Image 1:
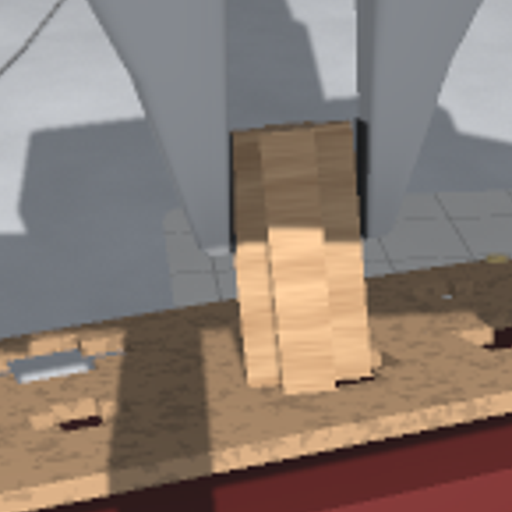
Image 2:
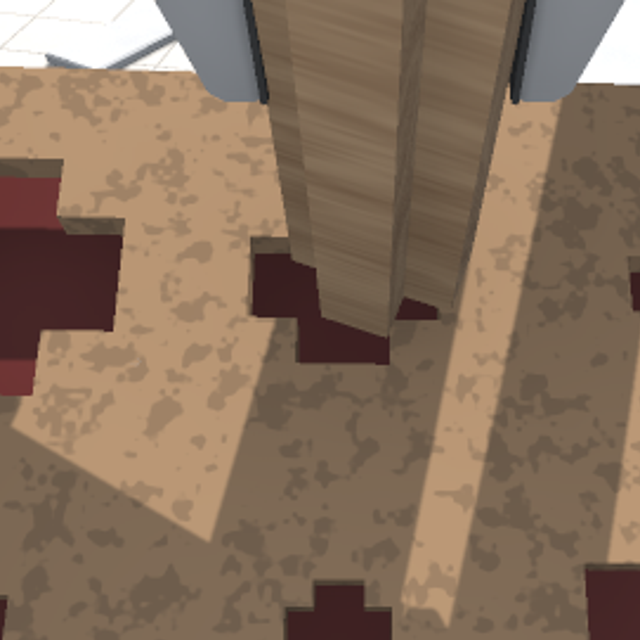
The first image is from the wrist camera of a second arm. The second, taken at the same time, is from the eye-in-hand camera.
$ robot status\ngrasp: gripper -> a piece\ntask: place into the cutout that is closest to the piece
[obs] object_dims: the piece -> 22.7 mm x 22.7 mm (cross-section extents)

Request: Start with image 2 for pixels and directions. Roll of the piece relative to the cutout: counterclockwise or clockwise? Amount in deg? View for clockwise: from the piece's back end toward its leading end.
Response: 19° clockwise
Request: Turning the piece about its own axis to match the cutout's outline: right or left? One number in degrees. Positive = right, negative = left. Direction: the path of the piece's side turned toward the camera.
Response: 19
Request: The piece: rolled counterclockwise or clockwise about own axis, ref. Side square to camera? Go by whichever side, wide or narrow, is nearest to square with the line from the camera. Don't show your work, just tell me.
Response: clockwise
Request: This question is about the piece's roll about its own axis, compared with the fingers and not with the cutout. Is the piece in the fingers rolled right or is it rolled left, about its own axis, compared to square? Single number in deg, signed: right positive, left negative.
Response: -19
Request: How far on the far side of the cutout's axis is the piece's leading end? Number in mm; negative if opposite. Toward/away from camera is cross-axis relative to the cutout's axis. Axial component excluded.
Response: 3
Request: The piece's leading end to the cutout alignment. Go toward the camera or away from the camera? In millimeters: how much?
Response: 3 mm toward
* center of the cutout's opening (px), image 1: (330, 367)
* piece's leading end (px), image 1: (309, 375)
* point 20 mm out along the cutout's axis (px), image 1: (320, 264)
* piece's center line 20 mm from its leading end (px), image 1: (300, 269)
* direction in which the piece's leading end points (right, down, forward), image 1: [0.08, 0.95, 0.31]
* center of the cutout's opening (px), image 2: (344, 277)
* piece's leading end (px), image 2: (382, 257)
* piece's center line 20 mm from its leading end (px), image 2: (385, 132)
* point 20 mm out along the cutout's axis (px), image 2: (337, 156)
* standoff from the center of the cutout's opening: 0 mm
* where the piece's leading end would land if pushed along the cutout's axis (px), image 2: (382, 258)
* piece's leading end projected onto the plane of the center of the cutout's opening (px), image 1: (310, 376)
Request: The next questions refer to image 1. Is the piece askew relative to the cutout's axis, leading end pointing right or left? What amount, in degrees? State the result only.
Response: 0°
